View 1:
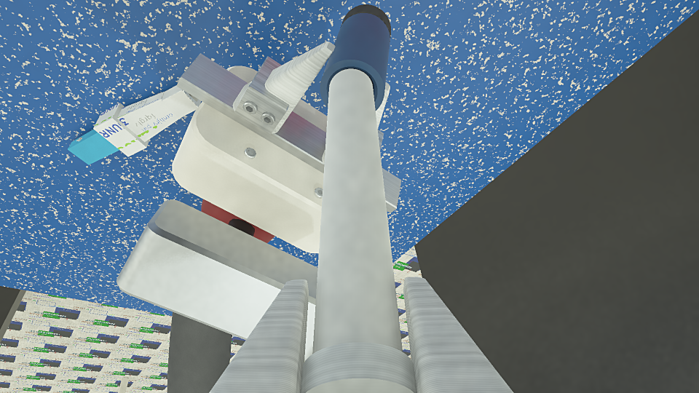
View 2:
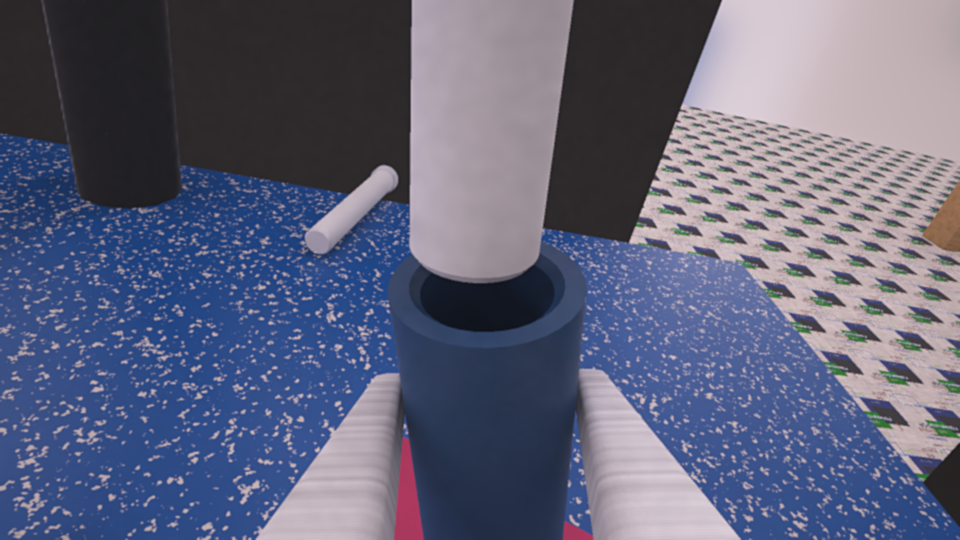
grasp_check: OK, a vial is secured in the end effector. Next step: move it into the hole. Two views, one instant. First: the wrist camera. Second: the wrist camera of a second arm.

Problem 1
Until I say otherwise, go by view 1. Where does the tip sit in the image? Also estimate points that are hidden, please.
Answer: (350, 88)
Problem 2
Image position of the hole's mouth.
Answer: (352, 91)
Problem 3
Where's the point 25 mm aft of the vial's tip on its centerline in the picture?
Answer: (351, 128)
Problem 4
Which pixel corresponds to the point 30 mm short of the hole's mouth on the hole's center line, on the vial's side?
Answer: (340, 139)
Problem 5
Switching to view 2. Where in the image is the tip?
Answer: (474, 253)
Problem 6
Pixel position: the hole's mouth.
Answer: (486, 282)
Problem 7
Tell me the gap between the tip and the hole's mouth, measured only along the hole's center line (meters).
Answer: 0.0027
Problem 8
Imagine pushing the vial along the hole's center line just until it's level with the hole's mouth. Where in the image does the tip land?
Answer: (474, 273)
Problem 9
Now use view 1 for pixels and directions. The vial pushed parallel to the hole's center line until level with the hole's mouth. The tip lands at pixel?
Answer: (351, 84)
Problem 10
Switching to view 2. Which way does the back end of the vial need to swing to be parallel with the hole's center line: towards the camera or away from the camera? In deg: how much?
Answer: 4° towards
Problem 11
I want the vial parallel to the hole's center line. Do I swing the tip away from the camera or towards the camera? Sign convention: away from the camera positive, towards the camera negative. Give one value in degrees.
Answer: 4
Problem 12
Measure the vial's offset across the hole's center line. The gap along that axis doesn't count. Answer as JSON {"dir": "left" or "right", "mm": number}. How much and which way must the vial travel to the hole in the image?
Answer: {"dir": "right", "mm": 1.4}
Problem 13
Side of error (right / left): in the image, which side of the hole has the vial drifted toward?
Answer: Left
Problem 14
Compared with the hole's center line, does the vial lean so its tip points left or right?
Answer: left
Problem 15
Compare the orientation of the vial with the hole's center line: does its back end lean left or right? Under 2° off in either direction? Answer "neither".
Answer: right
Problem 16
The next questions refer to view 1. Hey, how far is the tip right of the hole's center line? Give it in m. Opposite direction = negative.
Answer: -0.0006
